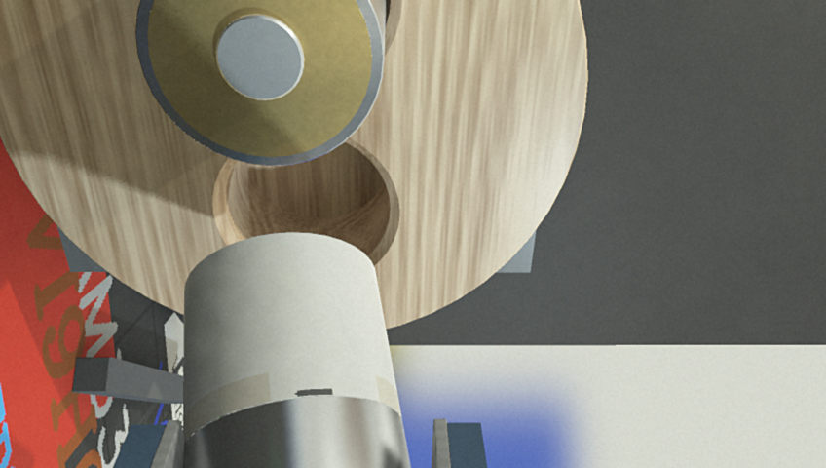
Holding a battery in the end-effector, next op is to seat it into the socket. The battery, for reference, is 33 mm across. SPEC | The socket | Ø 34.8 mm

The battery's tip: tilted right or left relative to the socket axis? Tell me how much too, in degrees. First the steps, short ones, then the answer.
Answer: Tip at (282, 287)
30 mm back along its center line: (297, 454)
If it were straight, that would be at (254, 415)
The difference has a component of 52.2 px right
At about 6.95 px/mm, that's 52.2 / 6.95 = 7.5 mm
Its rear end leans asin(7.5 / 30) = 14° that way, so its tip points left
=> Left, 14 deg
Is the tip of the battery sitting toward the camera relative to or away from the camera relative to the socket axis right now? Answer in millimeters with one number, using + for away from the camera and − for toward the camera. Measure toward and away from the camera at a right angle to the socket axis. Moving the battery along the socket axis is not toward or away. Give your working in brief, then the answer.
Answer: Tip at (282, 287), socket at (307, 212)
Gap along the axis ≈ 26.8 mm
Pushed straight in, it lands at (299, 210)
Its miss has a component of 0.8 px toward the camera
Scale that way ≈ 4.11 px/mm
Offset = 0.8 / 4.11 = 0.2 mm
=> -0.2
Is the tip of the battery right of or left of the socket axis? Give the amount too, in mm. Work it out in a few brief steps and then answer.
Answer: Tip at (282, 287), socket at (307, 212)
Gap along the axis ≈ 26.8 mm
Pushed straight in, it lands at (299, 210)
Its miss has a component of 7.6 px left
Scale that way ≈ 4.85 px/mm
Offset = 7.6 / 4.85 = 1.6 mm
=> Left, 1.6 mm
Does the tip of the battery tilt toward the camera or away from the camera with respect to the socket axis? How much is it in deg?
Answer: Toward, 19 deg
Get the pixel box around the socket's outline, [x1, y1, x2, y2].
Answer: [222, 136, 389, 279]
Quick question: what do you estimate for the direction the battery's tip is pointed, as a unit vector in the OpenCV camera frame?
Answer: [-0.18, -0.80, 0.57]
